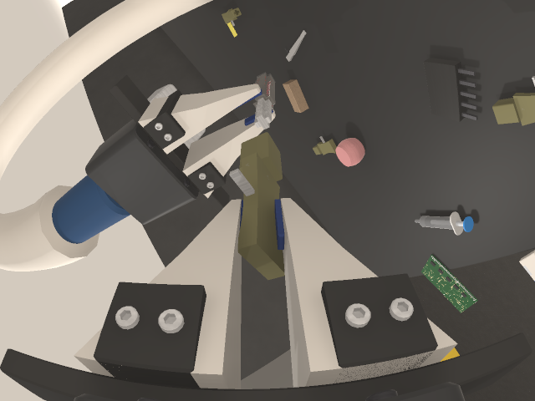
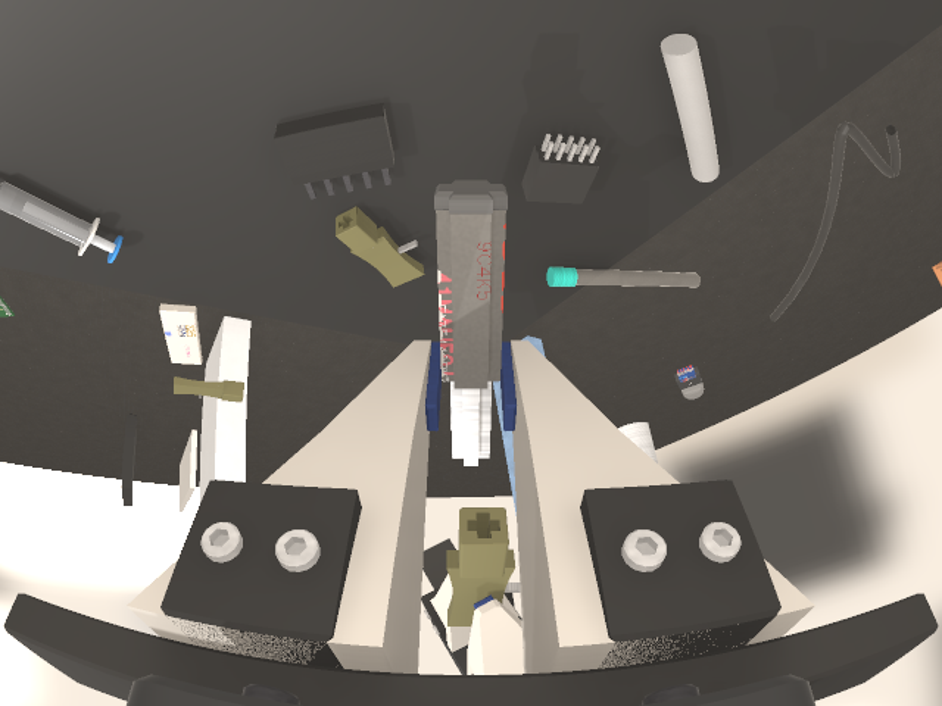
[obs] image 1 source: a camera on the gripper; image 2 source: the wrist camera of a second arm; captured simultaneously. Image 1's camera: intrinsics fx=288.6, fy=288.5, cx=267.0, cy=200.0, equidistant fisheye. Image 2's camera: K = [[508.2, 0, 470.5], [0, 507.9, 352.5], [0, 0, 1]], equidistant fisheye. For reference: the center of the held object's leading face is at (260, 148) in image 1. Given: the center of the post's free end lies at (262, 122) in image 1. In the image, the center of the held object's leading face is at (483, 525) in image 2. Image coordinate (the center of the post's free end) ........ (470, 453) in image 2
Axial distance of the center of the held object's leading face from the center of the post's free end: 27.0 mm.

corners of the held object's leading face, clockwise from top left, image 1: (240, 143), (267, 131), (280, 153), (254, 163)
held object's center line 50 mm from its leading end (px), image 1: (262, 253)
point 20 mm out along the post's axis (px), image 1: (261, 145)
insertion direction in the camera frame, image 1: [0.01, -0.71, 0.70]
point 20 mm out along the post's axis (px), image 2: (470, 513)
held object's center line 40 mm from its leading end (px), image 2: (477, 599)
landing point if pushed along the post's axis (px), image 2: (485, 447)
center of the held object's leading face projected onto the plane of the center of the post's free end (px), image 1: (262, 116)

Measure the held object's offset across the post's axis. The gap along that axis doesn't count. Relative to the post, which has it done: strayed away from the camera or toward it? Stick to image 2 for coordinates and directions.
away

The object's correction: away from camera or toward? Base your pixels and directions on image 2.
Toward the camera.

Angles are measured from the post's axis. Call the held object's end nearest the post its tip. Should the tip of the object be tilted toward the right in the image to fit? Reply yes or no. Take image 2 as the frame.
no

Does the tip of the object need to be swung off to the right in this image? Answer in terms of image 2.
No.

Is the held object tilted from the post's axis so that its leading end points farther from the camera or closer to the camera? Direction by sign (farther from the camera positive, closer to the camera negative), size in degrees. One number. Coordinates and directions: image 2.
-2

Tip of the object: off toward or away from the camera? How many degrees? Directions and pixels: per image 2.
Toward, 2°

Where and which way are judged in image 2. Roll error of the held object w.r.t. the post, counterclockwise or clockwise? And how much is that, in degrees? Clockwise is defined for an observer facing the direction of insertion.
clockwise, 2°

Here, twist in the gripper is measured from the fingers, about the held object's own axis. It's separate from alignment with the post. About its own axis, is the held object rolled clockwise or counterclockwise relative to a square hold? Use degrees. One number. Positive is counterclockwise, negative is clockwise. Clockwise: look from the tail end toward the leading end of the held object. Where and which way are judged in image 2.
27
